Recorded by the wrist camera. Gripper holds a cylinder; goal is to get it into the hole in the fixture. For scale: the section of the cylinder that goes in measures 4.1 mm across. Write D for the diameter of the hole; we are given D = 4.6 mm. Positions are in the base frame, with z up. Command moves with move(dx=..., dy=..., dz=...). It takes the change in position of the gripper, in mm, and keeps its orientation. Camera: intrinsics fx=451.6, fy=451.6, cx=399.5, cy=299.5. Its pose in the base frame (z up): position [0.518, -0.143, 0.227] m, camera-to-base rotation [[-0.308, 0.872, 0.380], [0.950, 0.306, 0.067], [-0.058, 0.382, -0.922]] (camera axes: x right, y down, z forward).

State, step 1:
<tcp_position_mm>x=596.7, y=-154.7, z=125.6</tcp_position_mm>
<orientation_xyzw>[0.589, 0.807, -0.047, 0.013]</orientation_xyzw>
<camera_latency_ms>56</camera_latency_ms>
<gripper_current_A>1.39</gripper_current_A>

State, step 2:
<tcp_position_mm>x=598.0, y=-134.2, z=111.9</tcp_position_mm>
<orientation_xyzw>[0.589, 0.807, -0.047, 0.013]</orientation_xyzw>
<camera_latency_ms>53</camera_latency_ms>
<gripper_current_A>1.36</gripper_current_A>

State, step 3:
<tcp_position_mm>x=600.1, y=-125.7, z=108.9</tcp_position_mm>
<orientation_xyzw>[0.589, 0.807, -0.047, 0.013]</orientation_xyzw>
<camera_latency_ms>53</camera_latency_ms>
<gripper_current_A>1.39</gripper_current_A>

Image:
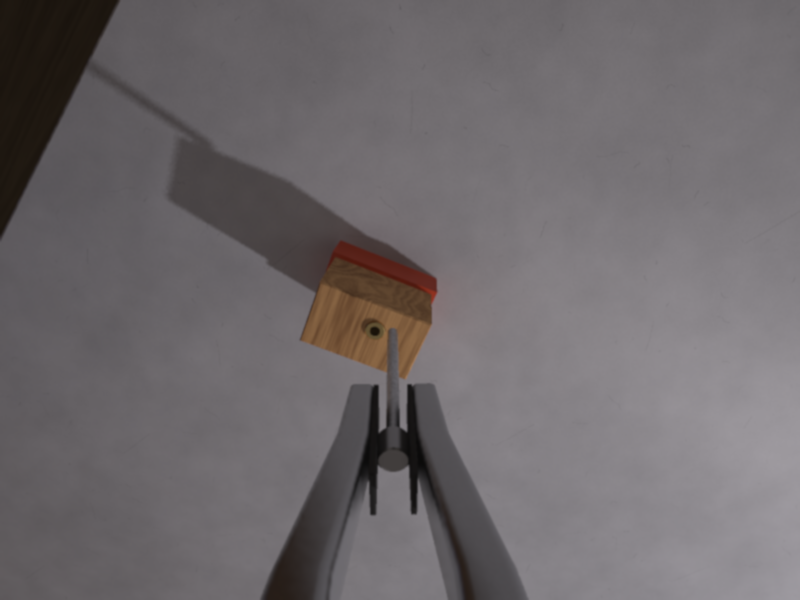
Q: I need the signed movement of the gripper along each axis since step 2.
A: x=2.1, y=8.5, z=-3.0
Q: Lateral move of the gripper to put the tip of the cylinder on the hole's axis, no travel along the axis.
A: move(dx=7.4, dy=-6.4, dz=0.0)
